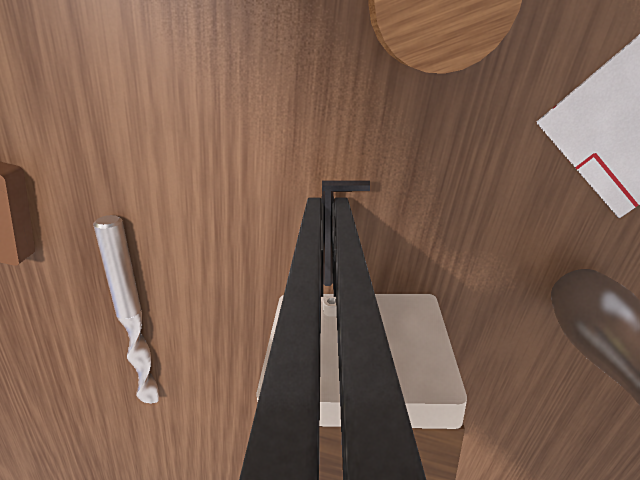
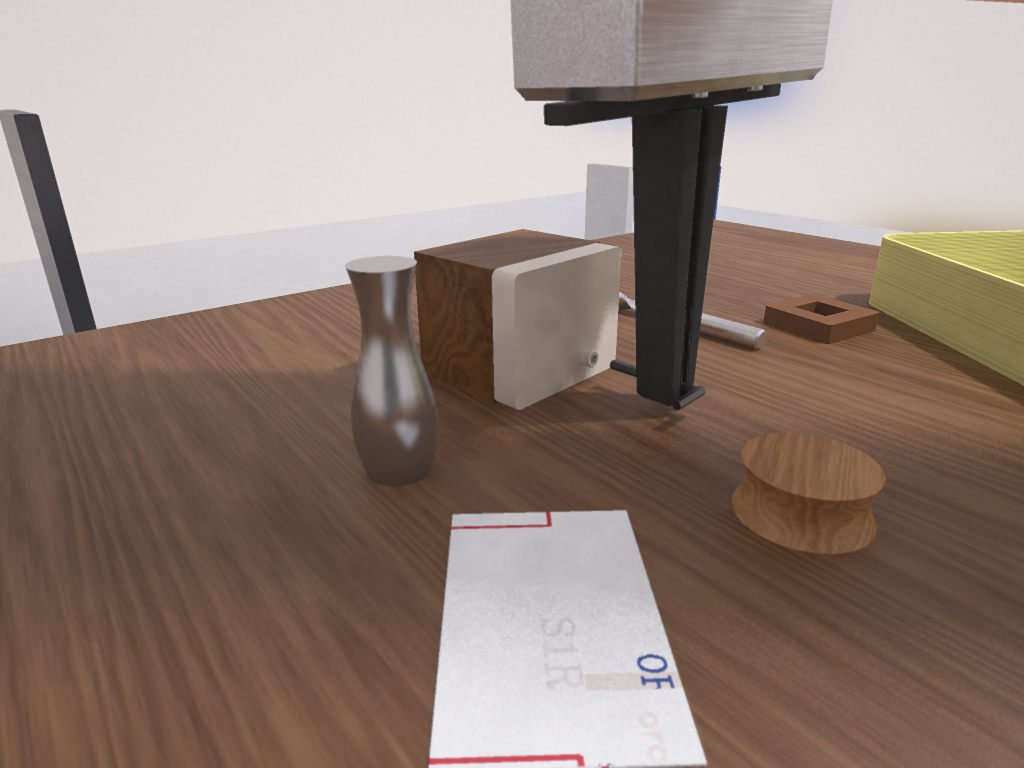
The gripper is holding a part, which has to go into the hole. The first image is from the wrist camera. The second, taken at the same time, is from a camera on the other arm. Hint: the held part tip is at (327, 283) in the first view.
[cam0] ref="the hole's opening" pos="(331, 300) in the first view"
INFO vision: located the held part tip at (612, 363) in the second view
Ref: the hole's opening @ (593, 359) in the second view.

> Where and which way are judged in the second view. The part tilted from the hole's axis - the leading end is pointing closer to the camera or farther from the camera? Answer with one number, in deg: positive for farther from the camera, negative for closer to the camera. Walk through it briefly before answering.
If it were straight, the part would be seen about 58° from end-on
It's seen about 56° from end-on
Its back end leans 58 - 56 = 2° closer to the camera, so its leading end points farther from the camera
=> 2
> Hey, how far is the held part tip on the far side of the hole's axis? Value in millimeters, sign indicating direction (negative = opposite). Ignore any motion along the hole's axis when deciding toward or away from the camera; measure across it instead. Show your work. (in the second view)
The second view: leading end at (612, 363), hole at (593, 359)
The first view: leading end at (327, 283), hole at (331, 300)
Let g be the gap along the axis, d the offset away from the second view's camera, and s the offset downward in the second view
s ≈ -0.5 mm
In the second view it looks 8.1 mm out along the axis: 0.83 g + 0.55 d = 8.1
In the first view it looks -1.4 mm across the axis (right is positive): -0.87 d + 0.49 s = -1.4
Solving: g = 8.9 mm, d = 1.3 mm
=> 1.3
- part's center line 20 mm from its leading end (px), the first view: (327, 241)
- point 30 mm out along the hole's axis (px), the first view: (329, 238)
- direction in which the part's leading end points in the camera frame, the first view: [0.00, 0.88, 0.48]
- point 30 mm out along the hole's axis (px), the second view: (651, 377)
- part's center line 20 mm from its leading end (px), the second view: (649, 376)
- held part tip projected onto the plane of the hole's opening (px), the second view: (595, 359)
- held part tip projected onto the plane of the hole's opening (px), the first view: (328, 300)
